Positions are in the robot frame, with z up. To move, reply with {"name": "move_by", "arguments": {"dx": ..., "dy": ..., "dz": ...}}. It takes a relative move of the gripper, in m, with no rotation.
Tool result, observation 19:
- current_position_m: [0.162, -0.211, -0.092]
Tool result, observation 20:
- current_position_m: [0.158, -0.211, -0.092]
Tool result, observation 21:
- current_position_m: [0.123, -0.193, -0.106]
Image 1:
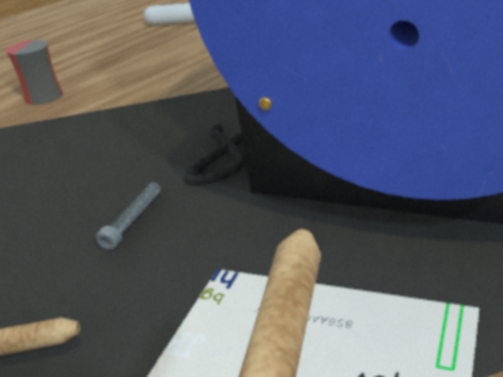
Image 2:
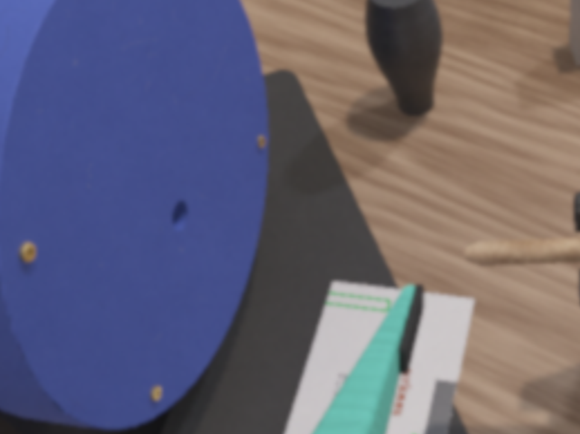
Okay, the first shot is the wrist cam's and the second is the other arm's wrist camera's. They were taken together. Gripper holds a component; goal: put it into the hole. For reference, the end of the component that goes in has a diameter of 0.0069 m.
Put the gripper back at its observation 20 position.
{"name": "move_by", "arguments": {"dx": 0.035, "dy": -0.018, "dz": 0.014}}
